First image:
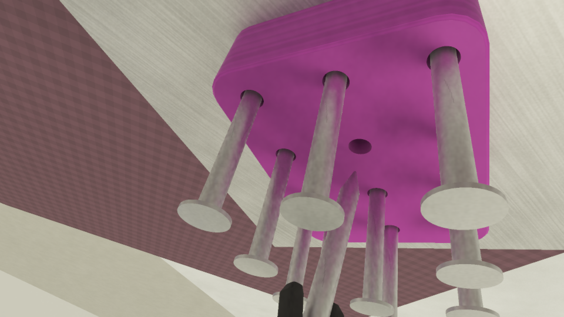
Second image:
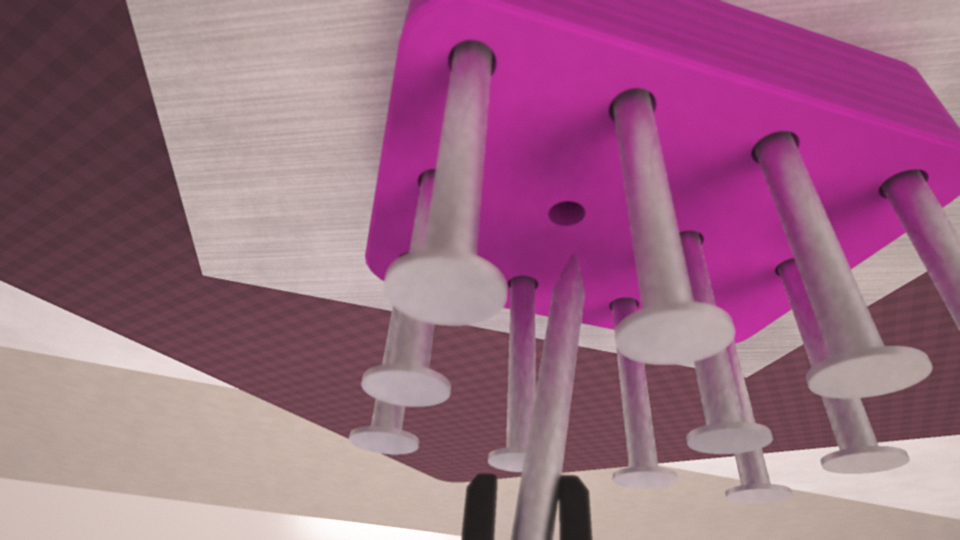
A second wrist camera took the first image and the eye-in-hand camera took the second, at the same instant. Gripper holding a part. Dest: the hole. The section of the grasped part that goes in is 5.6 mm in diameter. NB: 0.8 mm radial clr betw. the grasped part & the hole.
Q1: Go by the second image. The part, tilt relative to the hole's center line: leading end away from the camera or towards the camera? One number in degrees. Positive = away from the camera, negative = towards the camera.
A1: 0
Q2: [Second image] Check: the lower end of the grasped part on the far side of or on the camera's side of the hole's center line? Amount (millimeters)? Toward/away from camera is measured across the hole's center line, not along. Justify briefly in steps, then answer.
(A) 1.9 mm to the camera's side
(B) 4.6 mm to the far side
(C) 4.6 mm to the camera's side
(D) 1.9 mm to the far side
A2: The second image: leading end at (574,254), hole at (566,213)
The first image: leading end at (355,172), hole at (359,146)
Let g be the gap along the axis, d the offset away from the second image's camera, and s the offset to the right in the second image
s ≈ 1.0 mm
In the second image it looks 7.6 mm out along the axis: 0.74 g + 0.67 d = 7.6
In the first image it looks -0.7 mm across the axis (right is positive): -0.73 d + 0.68 s = -0.7
Solving: g = 8.6 mm, d = 1.9 mm
So: D
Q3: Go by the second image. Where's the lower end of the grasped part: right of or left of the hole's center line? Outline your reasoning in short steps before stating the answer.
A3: Leading end at (574,254), hole at (566,213)
Gap along the axis ≈ 8.5 mm
Pushed straight in, it lands at (572,220)
Its miss has a component of 5.4 px right
Scale that way ≈ 5.21 px/mm
Offset = 5.4 / 5.21 = 1.0 mm
So: Right
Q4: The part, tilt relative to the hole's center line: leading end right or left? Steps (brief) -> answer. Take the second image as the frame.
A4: Leading end at (574,254)
30 mm back along its center line: (551,407)
If it were straight, that would be at (583,409)
The difference has a component of 32.1 px left
At about 6.57 px/mm, that's 32.1 / 6.57 = 4.9 mm
Its back end leans asin(4.9 / 30) = 9° that way, so its leading end points right
So: Right
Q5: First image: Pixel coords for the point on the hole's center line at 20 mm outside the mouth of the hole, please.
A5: (354,200)
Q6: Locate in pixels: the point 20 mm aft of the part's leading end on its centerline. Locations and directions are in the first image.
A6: (340,224)
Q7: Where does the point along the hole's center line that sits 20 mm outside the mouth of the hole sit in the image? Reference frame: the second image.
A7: (571,301)
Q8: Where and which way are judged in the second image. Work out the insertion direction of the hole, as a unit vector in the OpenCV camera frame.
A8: [0.06, -0.81, 0.59]
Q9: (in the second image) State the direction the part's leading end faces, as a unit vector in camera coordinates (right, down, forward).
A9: [0.22, -0.81, 0.55]
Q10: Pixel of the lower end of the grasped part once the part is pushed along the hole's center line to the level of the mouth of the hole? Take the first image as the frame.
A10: (357,150)
